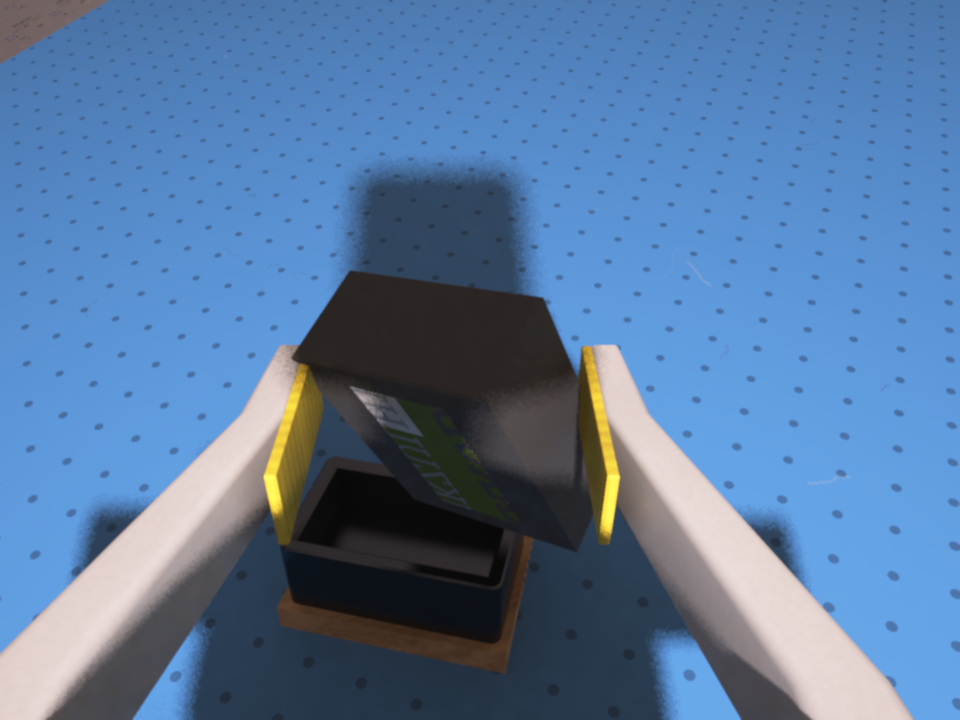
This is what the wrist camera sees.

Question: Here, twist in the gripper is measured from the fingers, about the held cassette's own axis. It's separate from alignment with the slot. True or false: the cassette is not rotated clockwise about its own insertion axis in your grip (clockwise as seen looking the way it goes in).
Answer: False
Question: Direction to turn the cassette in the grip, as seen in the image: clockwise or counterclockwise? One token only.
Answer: counterclockwise
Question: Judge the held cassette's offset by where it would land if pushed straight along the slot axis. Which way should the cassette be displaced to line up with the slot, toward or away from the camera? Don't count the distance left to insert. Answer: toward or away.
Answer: away
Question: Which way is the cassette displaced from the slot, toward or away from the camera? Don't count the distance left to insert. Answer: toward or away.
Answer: toward
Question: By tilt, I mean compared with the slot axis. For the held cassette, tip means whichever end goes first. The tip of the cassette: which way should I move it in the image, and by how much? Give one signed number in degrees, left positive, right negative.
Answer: 20.4°
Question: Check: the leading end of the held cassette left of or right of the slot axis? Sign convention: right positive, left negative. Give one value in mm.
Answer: 20.2
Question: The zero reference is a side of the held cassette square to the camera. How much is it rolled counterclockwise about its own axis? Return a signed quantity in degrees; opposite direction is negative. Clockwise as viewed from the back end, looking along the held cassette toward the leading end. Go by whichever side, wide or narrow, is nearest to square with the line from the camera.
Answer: 35.8
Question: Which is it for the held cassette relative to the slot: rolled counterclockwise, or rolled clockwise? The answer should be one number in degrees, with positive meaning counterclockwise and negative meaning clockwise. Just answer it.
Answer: -16.6
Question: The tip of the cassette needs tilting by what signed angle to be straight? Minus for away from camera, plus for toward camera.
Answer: +15.2°
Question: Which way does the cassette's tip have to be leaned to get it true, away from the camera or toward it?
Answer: Toward
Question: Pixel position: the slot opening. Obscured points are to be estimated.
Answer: [406, 515]
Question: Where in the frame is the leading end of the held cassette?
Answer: [511, 483]
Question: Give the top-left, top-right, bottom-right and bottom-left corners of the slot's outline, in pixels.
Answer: [337, 465], [510, 494], [488, 574], [296, 537]
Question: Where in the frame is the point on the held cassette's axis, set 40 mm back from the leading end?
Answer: [427, 355]
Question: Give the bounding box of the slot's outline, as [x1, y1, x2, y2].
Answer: [296, 465, 510, 574]
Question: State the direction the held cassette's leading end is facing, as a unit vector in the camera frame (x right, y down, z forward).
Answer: [0.34, 0.57, 0.74]
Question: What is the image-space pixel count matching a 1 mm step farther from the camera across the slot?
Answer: 3.7
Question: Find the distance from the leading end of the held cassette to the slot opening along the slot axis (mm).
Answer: 12.8 mm
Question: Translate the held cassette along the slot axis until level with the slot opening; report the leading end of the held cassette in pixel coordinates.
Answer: [509, 531]
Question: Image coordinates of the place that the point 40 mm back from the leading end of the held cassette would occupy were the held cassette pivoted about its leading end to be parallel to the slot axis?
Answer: [517, 296]
